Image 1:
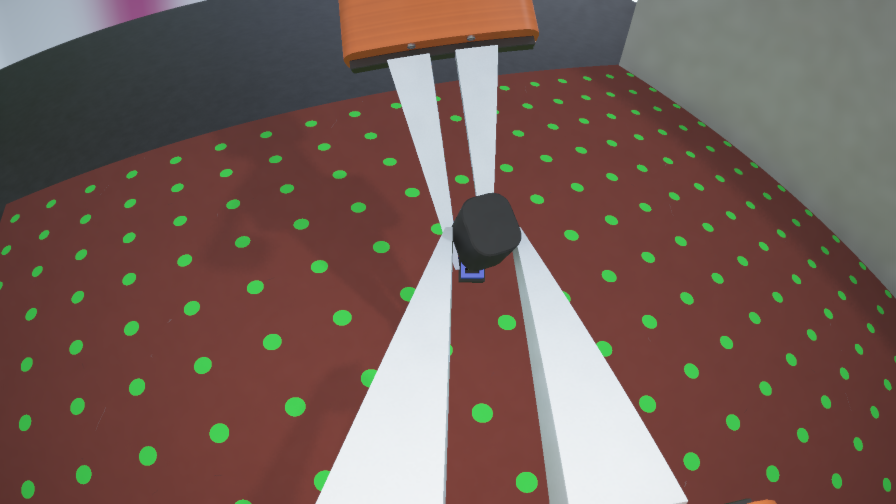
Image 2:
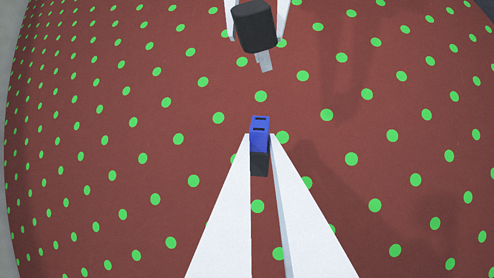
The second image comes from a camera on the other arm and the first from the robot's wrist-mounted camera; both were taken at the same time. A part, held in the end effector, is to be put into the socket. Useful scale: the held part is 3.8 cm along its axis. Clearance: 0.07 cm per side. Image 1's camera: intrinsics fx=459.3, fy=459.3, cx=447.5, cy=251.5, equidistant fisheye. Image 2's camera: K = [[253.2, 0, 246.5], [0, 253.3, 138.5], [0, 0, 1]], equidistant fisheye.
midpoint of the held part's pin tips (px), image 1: (469, 252)
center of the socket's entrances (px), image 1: (472, 258)
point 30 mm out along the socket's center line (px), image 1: (474, 253)
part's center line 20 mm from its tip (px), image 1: (480, 238)
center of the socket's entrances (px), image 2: (259, 123)
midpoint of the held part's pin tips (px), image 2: (264, 66)
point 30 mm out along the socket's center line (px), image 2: (260, 83)
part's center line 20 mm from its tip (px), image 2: (257, 36)
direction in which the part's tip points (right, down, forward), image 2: [0.24, 0.66, 0.71]
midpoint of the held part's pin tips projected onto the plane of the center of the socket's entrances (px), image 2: (263, 123)
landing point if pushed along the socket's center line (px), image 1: (467, 260)

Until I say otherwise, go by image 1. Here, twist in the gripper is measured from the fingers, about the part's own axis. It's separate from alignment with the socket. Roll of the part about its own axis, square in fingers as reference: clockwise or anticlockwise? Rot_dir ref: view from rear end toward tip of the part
anticlockwise

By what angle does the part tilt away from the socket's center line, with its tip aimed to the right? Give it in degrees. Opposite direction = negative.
-11

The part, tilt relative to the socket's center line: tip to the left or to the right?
left

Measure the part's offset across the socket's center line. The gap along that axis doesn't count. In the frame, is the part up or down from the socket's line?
It's down from the line in the frame.

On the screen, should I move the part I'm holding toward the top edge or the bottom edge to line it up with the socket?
top

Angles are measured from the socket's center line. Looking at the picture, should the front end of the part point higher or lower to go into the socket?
higher

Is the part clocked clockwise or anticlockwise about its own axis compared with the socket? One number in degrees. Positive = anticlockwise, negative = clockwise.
19

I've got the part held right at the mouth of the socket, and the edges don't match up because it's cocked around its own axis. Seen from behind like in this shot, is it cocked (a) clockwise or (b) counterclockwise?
b

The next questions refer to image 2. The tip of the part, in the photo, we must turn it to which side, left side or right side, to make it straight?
left
